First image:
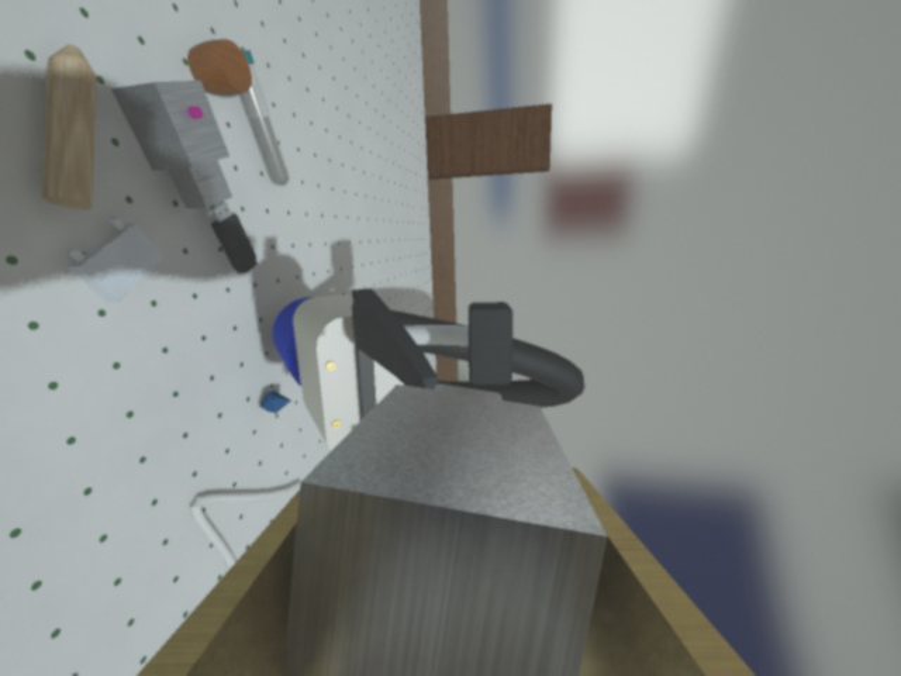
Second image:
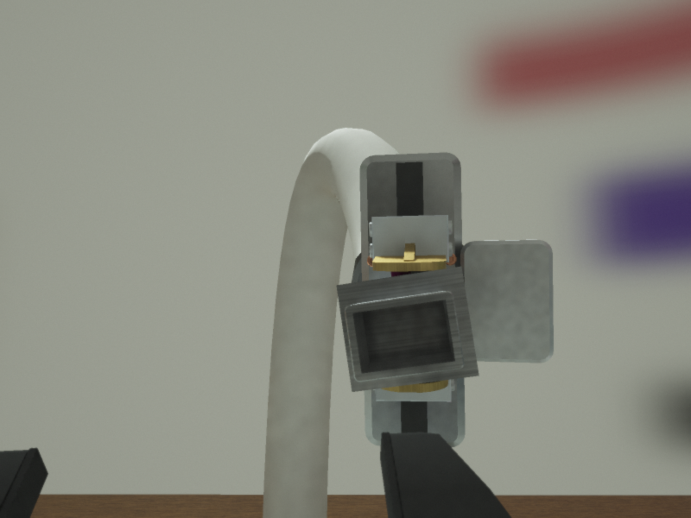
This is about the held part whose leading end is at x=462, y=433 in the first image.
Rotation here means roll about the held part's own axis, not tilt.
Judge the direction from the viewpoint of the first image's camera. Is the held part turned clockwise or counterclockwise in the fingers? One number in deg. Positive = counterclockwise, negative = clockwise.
-7.8
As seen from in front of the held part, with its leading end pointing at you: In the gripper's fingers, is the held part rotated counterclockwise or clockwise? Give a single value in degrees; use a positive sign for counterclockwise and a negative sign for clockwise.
7.8
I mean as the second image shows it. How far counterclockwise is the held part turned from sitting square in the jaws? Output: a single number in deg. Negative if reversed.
7.8
